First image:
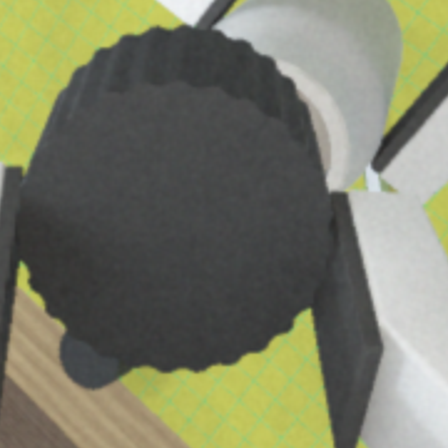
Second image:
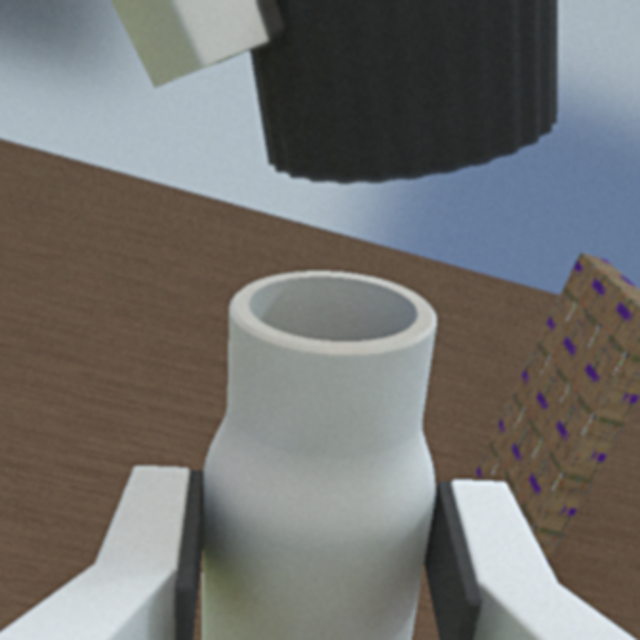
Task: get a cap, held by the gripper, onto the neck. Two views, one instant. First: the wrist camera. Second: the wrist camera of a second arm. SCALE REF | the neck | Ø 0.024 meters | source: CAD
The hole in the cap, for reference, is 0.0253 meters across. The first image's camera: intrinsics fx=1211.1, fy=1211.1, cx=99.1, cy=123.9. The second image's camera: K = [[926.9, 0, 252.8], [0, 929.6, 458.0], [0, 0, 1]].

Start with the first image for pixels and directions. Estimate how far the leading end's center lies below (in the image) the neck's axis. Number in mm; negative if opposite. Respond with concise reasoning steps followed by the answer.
Leading end at (179, 156), neck at (251, 150)
Gap along the axis ≈ 19.7 mm
Pushed straight on, it lands at (213, 116)
Its miss has a component of 31.5 px toward the top of the picture
Scale that way ≈ 7.79 px/mm
Offset = 31.5 / 7.79 = 4.0 mm
So: -4.0
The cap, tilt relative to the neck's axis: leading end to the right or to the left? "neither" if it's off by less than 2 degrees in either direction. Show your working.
Leading end at (179, 156)
20 mm back along its center line: (172, 231)
If it were straight, that would be at (133, 210)
The difference has a component of 38.5 px to the right
At about 10.39 px/mm, that's 38.5 / 10.39 = 3.7 mm
Its back end leans asin(3.7 / 20) = 11° that way, so its leading end points to the left
So: left
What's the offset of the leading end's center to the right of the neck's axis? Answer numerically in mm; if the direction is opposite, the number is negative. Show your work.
Leading end at (179, 156), neck at (251, 150)
Gap along the axis ≈ 19.7 mm
Pushed straight on, it lands at (213, 116)
Its miss has a component of 38.5 px to the left
Scale that way ≈ 7.98 px/mm
Offset = 38.5 / 7.98 = 4.8 mm
So: -4.8
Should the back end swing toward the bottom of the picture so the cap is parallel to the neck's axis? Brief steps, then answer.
Leading end at (179, 156)
20 mm back along its center line: (172, 231)
If it were straight, that would be at (133, 210)
The difference has a component of 19.1 px toward the bottom of the picture
At about 10.14 px/mm, that's 19.1 / 10.14 = 1.9 mm
Its back end leans asin(1.9 / 20) = 5° that way, so its leading end points toward the top of the picture
So: no
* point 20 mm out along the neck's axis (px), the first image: (221, 196)
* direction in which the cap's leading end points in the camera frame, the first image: [0.09, -0.33, 0.94]
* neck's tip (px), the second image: (332, 306)
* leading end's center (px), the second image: (407, 134)
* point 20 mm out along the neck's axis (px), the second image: (347, 127)
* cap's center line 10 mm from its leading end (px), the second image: (399, 32)
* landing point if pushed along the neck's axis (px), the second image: (387, 310)
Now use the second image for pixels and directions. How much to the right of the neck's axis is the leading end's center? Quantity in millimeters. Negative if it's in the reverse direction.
6.3
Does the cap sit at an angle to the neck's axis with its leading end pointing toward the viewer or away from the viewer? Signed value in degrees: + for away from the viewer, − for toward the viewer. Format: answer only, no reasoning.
3
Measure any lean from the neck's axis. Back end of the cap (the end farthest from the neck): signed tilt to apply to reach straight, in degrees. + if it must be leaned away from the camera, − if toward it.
3°
